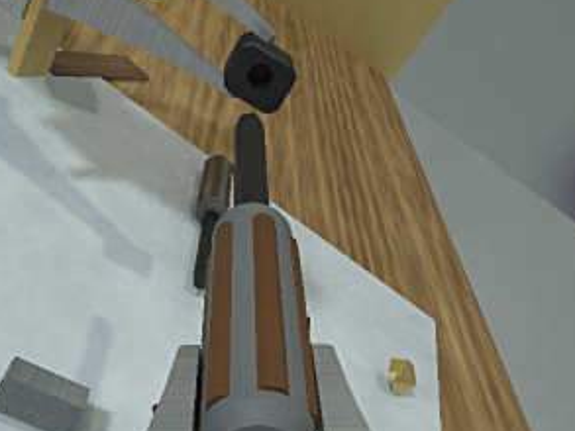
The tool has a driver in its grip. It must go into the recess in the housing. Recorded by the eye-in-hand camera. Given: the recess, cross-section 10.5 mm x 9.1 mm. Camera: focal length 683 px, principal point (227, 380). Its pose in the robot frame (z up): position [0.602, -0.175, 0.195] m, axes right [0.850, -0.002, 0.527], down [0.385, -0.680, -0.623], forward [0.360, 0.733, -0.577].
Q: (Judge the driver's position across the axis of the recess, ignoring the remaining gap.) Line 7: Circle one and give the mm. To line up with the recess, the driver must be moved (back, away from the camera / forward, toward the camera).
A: Forward, toward the camera, 1.8 mm
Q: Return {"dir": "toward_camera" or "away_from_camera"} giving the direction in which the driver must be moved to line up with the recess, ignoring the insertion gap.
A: {"dir": "toward_camera"}
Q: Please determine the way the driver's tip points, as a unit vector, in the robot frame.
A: [0.04, 1.00, -0.03]
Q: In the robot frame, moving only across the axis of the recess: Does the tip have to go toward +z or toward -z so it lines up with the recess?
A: +z
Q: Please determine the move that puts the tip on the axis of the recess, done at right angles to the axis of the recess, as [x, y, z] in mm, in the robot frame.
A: [2.7, 0.0, 4.2]
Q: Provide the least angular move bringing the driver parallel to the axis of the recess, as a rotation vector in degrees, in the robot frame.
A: [0, 0, 0]
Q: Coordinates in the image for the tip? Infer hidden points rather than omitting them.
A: (249, 125)
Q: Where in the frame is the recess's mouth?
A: (260, 76)
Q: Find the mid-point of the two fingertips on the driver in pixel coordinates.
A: (255, 352)
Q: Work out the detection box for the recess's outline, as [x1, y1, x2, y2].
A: [247, 63, 273, 88]
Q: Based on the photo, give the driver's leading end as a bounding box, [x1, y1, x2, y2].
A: [237, 114, 261, 136]
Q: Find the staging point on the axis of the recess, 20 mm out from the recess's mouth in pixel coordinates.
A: (261, 93)
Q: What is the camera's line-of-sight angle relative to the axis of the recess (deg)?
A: 16°
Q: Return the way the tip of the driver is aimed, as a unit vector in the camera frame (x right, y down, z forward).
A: [0.01, -0.65, 0.76]
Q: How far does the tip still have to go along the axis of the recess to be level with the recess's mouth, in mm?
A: 45.3 mm
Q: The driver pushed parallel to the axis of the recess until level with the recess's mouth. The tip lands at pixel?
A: (248, 82)
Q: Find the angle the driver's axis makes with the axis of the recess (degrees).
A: 0°
